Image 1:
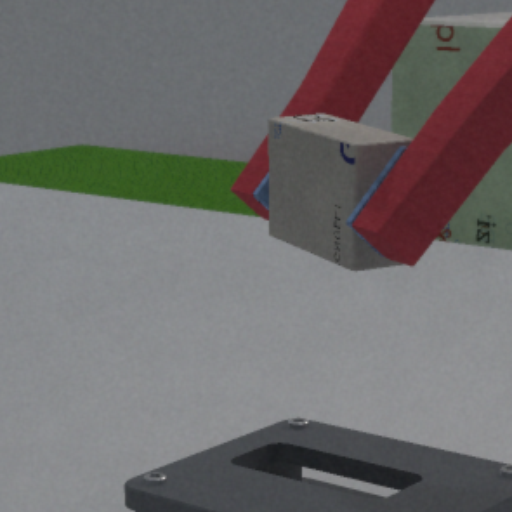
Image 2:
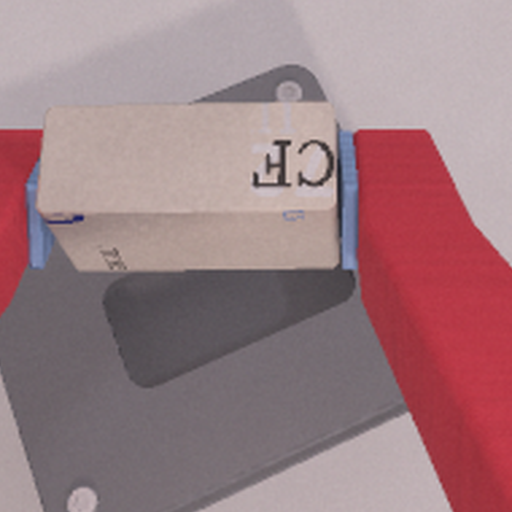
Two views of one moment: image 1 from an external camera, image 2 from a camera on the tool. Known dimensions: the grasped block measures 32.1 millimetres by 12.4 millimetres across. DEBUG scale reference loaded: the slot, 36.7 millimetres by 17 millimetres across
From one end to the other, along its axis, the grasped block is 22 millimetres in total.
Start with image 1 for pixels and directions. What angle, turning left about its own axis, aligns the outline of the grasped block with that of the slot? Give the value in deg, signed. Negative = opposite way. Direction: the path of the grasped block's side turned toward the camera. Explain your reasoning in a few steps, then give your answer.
Across its leading end, its midline runs from (307, 252) to (366, 245)
Matched to the slot, that would run from (317, 255) to (356, 242)
So it's rolled about 24° left
So: -24
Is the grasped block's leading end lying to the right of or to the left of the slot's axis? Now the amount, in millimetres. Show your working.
Leading end at (337, 248), slot at (325, 469)
Gap along the axis ≈ 42.8 mm
Pushed straight in, it lands at (335, 468)
Its miss has a component of 10.0 px right
Scale that way ≈ 5.2 px/mm
Offset = 10.0 / 5.2 = 1.9 mm
So: Right, 1.9 mm
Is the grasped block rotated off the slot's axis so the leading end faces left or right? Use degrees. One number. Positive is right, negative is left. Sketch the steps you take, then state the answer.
Leading end at (337, 248)
20 mm back along its center line: (338, 139)
If it were straight, that would be at (338, 139)
The difference has a component of 0.4 px right
At about 5.56 px/mm, that's 0.4 / 5.56 = 0.1 mm
Its top leans asin(0.1 / 20) = 0° that way
So: 0
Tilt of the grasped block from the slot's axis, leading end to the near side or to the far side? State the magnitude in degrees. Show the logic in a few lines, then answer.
If it were straight, the grasped block would be seen about 79° from end-on
It's seen about 76° from end-on
Its top leans 79 - 76 = 3° to the near side, so its leading end points to the far side
So: Far side, 3°
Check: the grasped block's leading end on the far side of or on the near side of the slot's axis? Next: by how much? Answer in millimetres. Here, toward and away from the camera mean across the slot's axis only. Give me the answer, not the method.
Far side, 0.3 mm
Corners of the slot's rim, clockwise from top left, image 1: (223, 461), (276, 440), (429, 476), (379, 501)
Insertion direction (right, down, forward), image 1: [0.00, 0.95, 0.30]
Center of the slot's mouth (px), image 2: (229, 291)
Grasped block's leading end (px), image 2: (208, 220)
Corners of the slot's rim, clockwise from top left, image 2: (96, 288), (317, 193), (363, 293), (135, 396)
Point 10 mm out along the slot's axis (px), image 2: (226, 274)
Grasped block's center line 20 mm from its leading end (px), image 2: (189, 162)
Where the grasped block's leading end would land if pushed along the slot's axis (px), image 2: (224, 303)
